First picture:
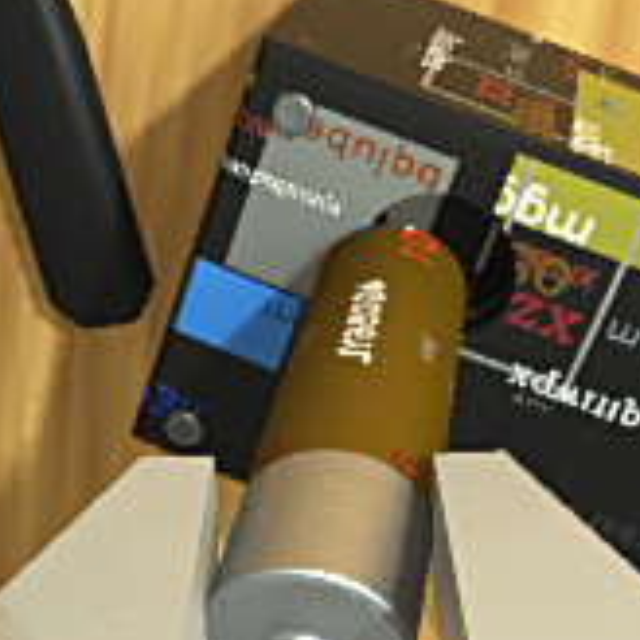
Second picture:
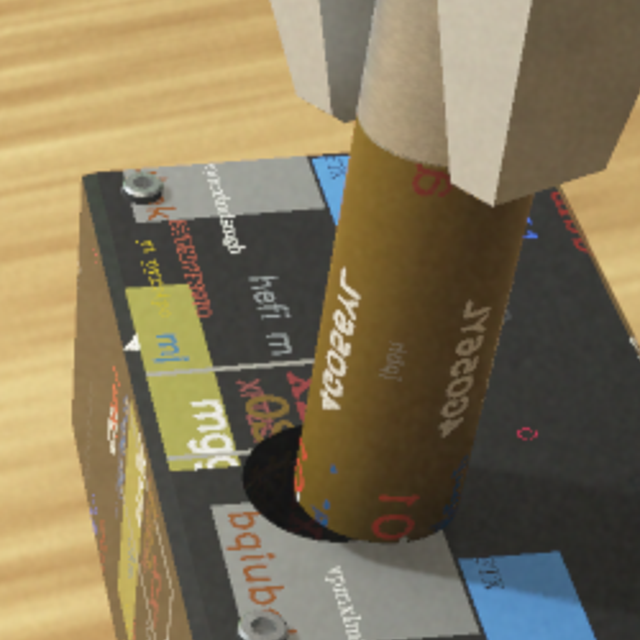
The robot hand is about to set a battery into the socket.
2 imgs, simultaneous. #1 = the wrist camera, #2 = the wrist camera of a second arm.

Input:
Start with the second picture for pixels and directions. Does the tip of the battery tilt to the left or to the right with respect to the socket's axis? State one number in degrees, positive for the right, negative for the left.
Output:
-1
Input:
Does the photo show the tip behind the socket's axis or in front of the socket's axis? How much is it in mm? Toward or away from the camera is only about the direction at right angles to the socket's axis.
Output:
in front, 2.0 mm
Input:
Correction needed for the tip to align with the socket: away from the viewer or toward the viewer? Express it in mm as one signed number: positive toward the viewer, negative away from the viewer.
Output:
-2.0
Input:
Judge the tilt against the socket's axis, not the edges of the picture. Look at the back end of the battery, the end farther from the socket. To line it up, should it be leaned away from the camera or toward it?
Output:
Toward it
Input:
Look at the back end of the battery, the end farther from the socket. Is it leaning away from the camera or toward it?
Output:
Away
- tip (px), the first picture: (391, 288)
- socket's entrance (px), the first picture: (437, 267)
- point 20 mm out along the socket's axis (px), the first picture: (403, 366)
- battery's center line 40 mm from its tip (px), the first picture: (328, 557)
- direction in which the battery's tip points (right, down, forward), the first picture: [0.17, -0.28, 0.94]
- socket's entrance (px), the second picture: (328, 481)
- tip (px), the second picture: (375, 494)
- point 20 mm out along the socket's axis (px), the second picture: (358, 304)
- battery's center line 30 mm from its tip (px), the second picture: (436, 195)
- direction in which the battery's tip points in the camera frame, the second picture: [0.00, 0.72, 0.69]
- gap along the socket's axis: 1.2 mm
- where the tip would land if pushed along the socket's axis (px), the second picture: (373, 504)
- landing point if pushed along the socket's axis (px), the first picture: (393, 282)
